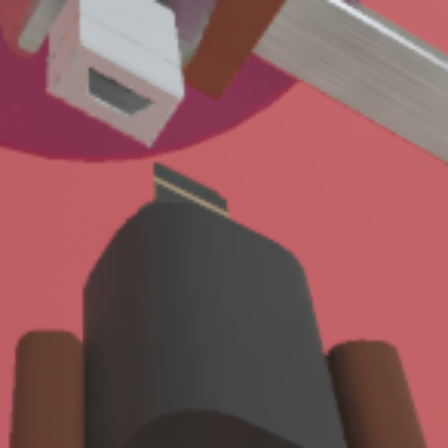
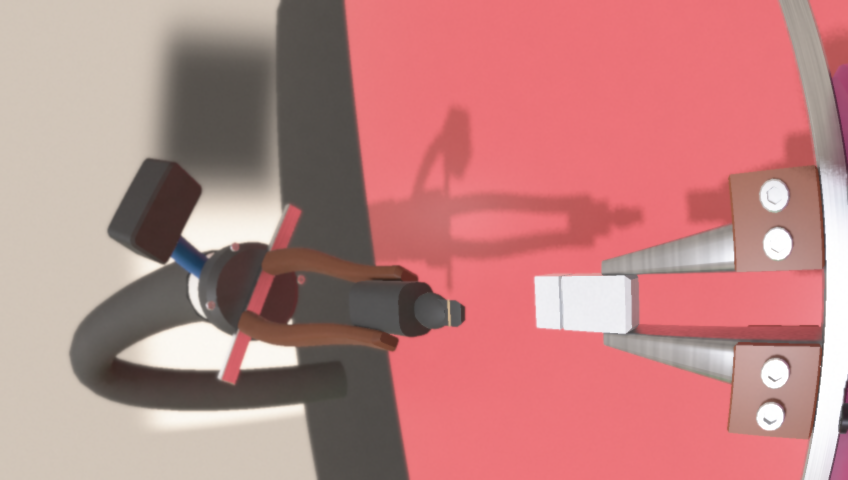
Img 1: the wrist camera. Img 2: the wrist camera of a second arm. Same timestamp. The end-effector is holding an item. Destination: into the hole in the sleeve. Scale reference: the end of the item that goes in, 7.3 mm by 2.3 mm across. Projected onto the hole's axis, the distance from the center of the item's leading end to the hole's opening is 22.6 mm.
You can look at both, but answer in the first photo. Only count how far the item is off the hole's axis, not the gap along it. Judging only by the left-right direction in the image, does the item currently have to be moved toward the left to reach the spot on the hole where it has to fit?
Yes

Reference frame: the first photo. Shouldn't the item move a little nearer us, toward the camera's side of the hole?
No

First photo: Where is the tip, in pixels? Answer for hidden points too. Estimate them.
(182, 184)

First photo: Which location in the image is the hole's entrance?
(115, 95)

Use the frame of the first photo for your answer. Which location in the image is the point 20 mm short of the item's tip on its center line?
(196, 305)

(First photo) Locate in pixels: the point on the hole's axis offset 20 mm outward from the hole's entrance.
(119, 188)

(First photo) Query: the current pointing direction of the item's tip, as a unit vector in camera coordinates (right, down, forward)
[0.01, -0.55, 0.83]

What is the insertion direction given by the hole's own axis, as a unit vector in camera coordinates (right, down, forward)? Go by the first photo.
[0.01, -0.55, 0.83]

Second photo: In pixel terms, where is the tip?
(463, 313)

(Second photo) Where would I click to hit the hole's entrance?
(542, 300)

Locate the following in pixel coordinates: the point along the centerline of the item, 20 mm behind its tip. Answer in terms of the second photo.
(414, 309)

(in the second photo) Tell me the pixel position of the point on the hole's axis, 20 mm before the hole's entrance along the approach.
(479, 297)

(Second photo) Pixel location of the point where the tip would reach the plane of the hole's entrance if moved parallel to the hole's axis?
(533, 318)

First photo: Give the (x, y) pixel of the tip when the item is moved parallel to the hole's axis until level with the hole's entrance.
(170, 80)
